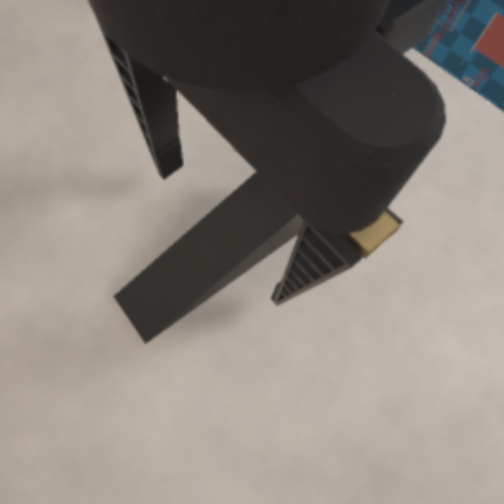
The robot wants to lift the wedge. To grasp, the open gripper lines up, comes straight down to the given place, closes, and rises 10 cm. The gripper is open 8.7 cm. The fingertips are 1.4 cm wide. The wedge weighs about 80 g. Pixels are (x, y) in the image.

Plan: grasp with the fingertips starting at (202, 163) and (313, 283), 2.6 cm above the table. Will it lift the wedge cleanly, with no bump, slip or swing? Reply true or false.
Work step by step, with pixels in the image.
Way in: clear.
The fingers overlap it by 1.3 cm from their tips.
Width at the pads: 3.1 cm
Once gripped, the pads press on it head-on.
Weight: about 80 g
Center of mass: (238, 234), 0.9 cm horizontally from the middle of where it's gripped
The pads can hold that.
Answer: true
